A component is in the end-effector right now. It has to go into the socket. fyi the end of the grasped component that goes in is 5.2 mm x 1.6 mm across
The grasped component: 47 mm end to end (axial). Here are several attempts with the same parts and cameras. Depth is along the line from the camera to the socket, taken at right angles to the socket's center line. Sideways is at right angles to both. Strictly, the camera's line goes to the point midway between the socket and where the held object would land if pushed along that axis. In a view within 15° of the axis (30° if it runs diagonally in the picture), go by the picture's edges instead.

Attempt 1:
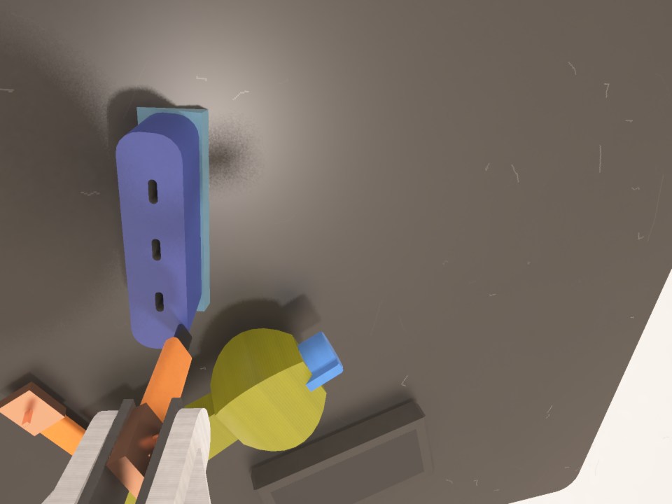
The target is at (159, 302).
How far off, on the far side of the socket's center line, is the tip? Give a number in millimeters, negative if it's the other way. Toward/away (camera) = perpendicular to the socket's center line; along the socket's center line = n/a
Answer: 5.5
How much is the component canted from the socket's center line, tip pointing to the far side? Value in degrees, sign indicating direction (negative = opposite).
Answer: 6
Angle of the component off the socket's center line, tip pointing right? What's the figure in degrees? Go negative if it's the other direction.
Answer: 0
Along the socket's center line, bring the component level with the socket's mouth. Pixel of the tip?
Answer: (185, 331)

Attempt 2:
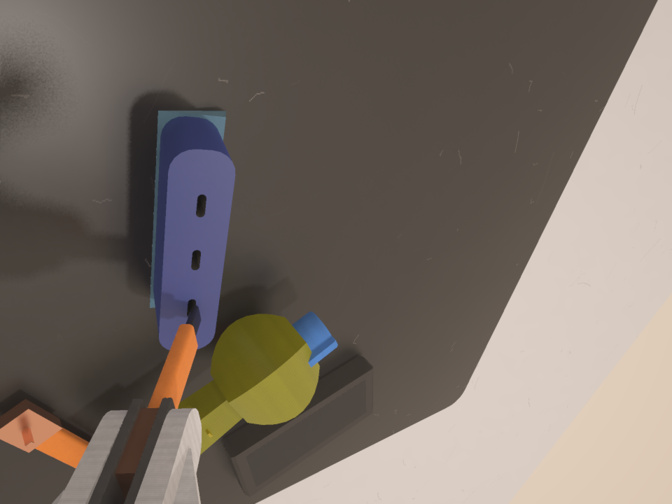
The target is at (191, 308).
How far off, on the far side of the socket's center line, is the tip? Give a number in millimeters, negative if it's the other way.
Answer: 1.5
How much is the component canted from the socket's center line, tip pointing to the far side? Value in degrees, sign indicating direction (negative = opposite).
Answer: 4
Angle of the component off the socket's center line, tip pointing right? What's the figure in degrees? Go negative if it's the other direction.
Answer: 20
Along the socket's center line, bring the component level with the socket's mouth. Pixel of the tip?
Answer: (196, 311)

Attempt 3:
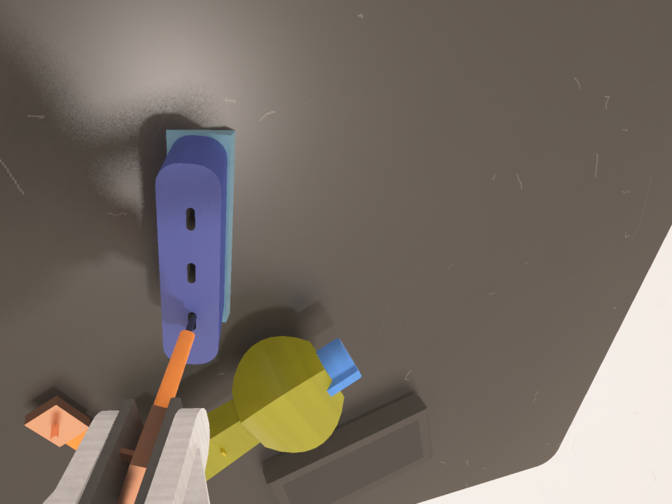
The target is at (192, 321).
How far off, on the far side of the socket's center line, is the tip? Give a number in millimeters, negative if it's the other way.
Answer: 0.0
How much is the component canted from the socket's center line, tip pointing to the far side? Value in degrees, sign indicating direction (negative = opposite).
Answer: 2
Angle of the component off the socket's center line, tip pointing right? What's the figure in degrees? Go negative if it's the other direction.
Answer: 4
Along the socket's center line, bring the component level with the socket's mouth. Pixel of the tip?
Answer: (192, 321)

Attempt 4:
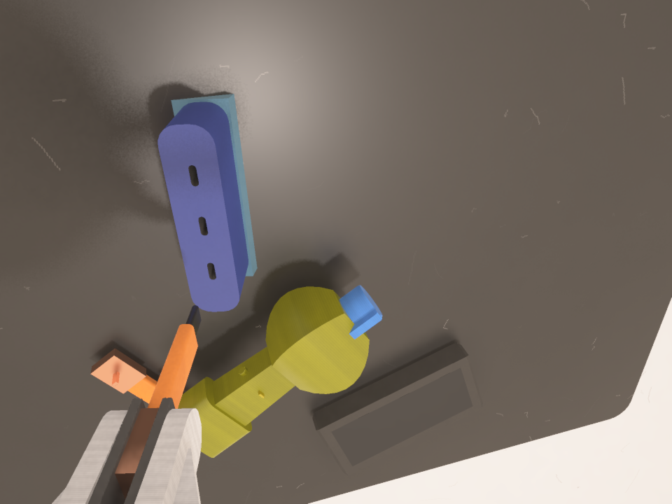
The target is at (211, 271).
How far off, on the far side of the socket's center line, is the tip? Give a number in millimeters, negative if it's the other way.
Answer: 0.0
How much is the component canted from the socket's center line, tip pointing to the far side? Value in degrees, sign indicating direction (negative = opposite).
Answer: 0
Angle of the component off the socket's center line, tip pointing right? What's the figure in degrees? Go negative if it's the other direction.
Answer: 0
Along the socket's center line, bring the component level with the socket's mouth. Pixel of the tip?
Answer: (211, 271)
